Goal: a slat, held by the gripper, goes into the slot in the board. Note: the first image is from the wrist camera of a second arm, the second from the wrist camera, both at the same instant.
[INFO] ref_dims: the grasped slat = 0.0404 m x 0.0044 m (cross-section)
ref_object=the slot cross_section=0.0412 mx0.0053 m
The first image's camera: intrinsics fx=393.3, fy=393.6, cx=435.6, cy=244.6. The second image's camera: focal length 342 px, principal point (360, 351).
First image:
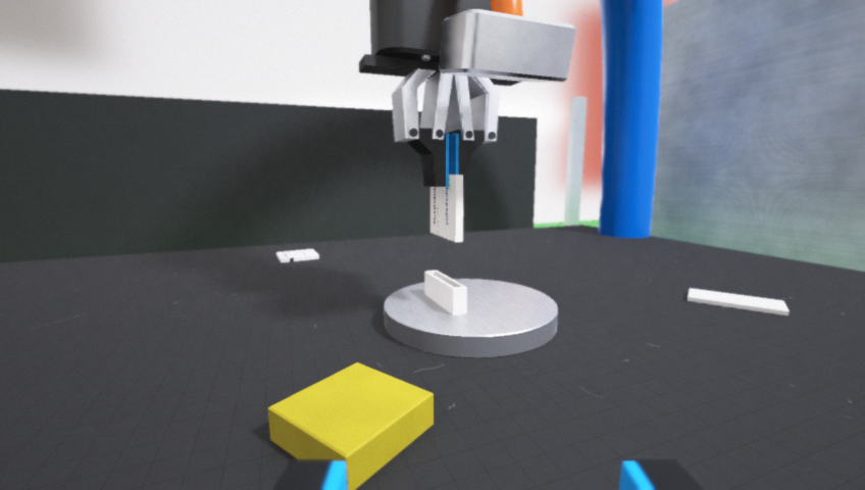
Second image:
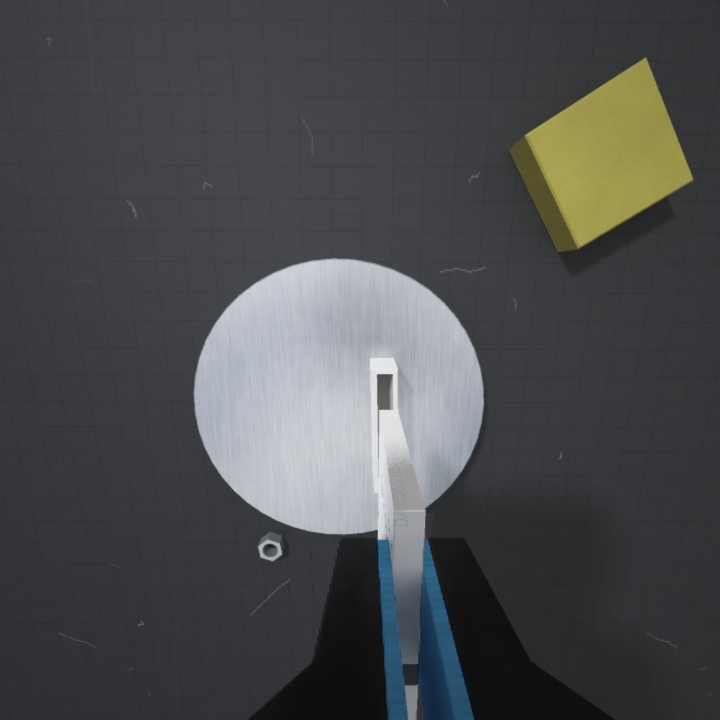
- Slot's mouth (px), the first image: (444, 278)
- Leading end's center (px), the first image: (445, 236)
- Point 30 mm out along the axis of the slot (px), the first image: (444, 231)
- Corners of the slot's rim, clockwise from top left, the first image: (428, 271), (435, 270), (462, 286), (454, 287)
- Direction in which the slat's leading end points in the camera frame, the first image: [0.00, 0.98, 0.17]
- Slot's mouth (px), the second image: (385, 433)
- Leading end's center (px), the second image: (387, 483)
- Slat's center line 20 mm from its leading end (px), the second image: (394, 541)
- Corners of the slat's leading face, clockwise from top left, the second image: (379, 409), (397, 409), (394, 550), (377, 550)
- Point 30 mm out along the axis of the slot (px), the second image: (394, 487)
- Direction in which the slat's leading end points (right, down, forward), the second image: [0.00, -0.21, 0.98]
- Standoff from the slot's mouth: 26.2 mm
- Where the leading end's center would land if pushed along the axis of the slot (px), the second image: (381, 437)
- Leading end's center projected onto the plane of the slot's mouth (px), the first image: (445, 277)

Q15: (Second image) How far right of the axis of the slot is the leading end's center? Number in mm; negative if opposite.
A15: -1.7

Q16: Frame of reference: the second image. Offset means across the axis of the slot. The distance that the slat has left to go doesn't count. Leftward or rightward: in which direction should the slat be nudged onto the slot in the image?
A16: Rightward

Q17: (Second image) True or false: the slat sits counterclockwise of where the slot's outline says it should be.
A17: False.

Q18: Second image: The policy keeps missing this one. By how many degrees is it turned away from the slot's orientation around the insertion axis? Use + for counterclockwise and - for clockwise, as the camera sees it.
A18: -2°

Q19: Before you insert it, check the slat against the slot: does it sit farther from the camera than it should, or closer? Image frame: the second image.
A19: Farther

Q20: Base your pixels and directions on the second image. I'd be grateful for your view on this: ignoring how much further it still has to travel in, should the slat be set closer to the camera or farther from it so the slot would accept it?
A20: closer

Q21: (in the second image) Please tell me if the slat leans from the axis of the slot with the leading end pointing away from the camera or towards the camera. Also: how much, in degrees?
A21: 0°
